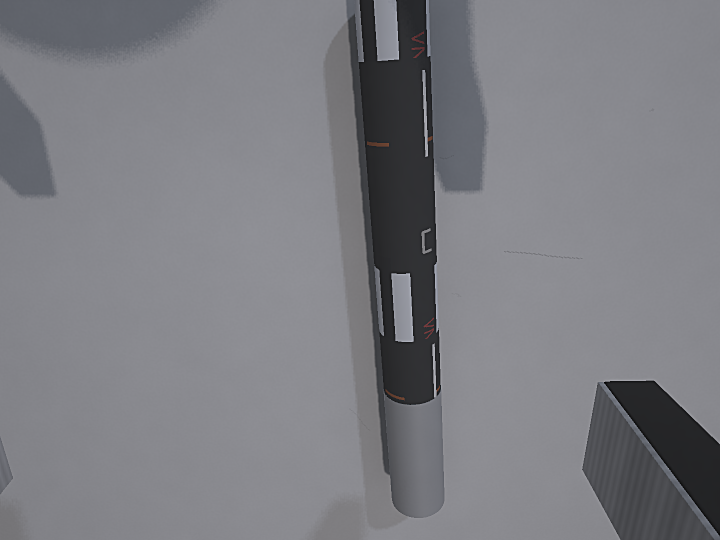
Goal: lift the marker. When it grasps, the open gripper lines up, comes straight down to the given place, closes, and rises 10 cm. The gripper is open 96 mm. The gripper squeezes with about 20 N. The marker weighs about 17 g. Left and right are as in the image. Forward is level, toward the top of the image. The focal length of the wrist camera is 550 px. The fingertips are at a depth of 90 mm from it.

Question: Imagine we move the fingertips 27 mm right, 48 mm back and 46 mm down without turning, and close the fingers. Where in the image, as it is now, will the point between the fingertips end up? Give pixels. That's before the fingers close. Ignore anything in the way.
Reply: [419, 467]

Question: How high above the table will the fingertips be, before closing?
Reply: 20 mm

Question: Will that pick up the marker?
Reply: No

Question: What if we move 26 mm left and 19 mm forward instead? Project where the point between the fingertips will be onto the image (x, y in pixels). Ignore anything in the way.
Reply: [118, 326]

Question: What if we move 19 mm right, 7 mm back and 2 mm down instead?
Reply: [407, 453]

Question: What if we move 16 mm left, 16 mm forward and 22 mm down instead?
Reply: [218, 289]

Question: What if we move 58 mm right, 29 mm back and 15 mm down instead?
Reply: [586, 495]
